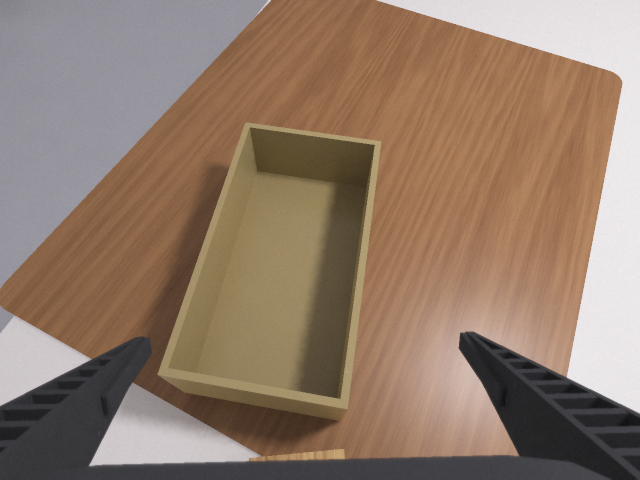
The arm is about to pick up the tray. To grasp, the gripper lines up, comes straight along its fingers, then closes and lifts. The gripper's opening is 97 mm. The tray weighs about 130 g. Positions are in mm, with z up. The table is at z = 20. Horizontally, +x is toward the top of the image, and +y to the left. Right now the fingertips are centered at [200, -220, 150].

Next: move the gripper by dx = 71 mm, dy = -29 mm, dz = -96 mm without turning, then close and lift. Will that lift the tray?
Yes.

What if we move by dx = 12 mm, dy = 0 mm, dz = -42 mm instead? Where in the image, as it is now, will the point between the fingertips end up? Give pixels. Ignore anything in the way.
[307, 341]

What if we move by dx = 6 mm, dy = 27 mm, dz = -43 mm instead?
[243, 356]

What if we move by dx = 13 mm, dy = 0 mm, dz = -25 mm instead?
[307, 326]

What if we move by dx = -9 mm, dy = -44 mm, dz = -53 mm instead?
[412, 399]
